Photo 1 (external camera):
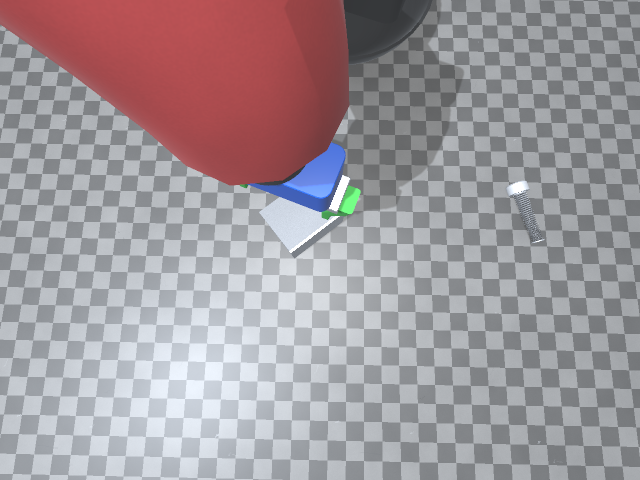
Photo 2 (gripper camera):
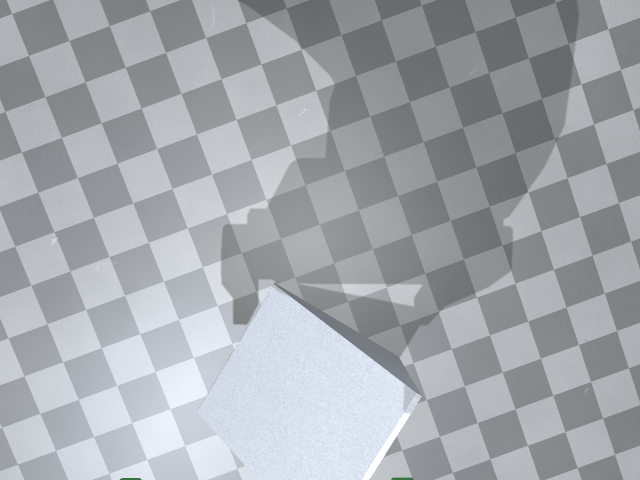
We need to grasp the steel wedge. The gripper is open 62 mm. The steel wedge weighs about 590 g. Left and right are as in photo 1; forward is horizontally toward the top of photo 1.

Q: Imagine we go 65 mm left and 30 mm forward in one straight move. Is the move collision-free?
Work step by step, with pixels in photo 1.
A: Path of the gripper's tip: [286, 196] to [204, 159]
Height above the table: 73 mm to 73 mm
Nothing is in the way.
Answer: Yes
